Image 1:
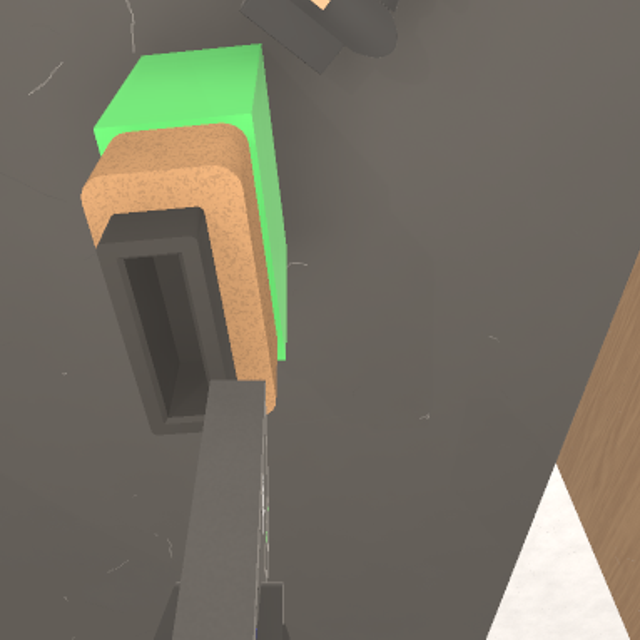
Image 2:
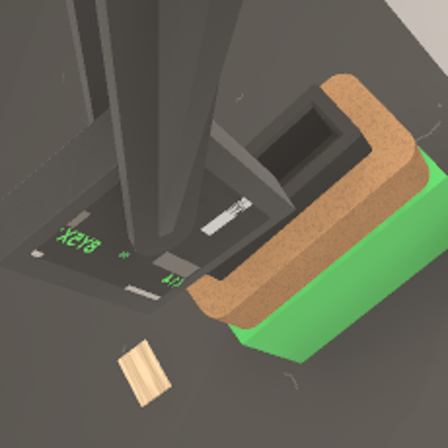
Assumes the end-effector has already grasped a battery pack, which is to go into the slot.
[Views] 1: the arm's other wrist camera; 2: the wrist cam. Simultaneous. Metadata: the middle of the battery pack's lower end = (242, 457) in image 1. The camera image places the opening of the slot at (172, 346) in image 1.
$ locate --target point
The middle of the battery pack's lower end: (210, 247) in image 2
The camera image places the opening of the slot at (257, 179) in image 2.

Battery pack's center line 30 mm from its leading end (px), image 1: (232, 590)
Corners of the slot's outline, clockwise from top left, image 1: (122, 261), (177, 257), (214, 417), (167, 420)
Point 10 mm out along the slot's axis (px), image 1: (165, 376)
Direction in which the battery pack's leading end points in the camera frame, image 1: [0.00, -0.53, 0.85]
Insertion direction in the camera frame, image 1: [0.00, -0.53, 0.85]
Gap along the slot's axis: 17 mm
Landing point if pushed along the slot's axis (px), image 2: (235, 261)
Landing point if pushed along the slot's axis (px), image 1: (246, 400)

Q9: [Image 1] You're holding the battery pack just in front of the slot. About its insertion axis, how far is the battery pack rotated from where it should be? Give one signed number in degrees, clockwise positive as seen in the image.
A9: +5.8°

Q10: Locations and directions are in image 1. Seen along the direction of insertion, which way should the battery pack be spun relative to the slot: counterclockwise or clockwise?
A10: It should be spun counterclockwise.

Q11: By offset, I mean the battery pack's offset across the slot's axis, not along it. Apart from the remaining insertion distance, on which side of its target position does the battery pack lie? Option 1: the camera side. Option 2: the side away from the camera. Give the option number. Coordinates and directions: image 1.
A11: 2

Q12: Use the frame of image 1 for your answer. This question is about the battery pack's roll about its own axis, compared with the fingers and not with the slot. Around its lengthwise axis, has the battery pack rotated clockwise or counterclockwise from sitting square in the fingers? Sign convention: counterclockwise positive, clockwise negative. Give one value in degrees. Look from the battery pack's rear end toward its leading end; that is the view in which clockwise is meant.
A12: 0.0

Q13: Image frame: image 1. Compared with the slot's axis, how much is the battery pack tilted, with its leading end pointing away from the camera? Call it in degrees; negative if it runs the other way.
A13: 0.0

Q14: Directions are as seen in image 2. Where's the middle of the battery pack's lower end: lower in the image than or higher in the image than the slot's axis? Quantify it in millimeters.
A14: Lower, 23 mm

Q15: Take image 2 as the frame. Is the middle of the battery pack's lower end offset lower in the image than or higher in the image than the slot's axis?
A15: Lower

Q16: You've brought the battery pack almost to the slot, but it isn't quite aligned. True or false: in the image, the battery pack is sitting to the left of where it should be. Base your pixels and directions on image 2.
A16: True

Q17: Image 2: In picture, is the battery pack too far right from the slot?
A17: No
